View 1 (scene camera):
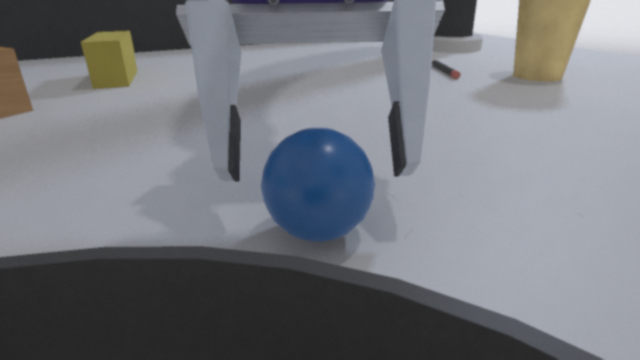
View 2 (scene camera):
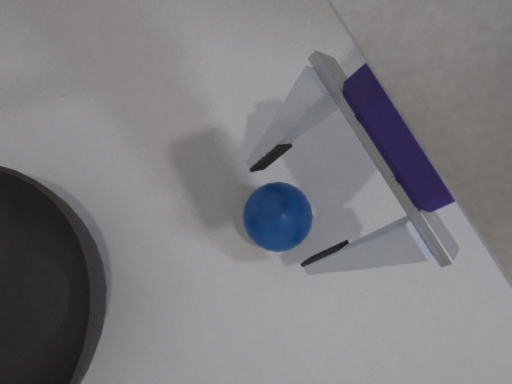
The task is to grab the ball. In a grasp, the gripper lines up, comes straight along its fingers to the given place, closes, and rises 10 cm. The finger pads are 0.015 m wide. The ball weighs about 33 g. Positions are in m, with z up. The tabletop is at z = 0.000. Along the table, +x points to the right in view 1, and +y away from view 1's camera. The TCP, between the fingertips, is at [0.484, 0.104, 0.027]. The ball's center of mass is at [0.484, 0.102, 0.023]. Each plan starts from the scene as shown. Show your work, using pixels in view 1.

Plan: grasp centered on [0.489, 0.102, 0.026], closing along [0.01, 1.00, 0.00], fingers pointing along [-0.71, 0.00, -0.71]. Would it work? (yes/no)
Open fingertips: [333, 220] and [330, 147]
Their height above the table: 0.026 m
Way in: clear.
The fingers overlap it by 0.017 m from their tips.
Width at the pads: 0.044 m
Once gripped, the pads press on it about 15° from head-on.
Weight: about 33 g
Center of mass: [318, 184]
The pads can hold that.
Answer: yes

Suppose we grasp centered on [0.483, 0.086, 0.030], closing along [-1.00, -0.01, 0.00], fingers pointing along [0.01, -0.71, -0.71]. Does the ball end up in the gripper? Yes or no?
Open fingertips: [227, 188] and [405, 185]
Their height above the table: 0.030 m
Way in: clear.
The fingers overlap it by 0.028 m from their tips.
Width at the pads: 0.043 m
Once gripped, the pads press on it about 25° from head-on.
Weight: about 33 g
Center of mass: [318, 184]
The pads can hold that.
Answer: Yes

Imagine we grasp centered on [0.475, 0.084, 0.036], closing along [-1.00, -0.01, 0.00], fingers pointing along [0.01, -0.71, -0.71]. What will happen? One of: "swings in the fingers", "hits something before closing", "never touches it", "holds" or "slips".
Open fingertips: [202, 176] and [386, 173]
Their height above the table: 0.036 m
Way in: clear.
The fingers overlap it by 0.022 m from their tips.
They meet a corner or a slope.
That's too steep for friction to hold.
Answer: slips

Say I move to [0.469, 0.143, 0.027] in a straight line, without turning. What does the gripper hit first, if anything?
Path of the gripper's tip: [317, 173] to [289, 141]
Height above the table: 0.027 m to 0.027 m
Nothing is in the way.
Answer: Nothing

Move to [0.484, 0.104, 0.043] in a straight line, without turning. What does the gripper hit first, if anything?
Path of the gripper's tip: [317, 173] to [317, 139]
Height above the table: 0.027 m to 0.043 m
Nothing is in the way.
Answer: Nothing
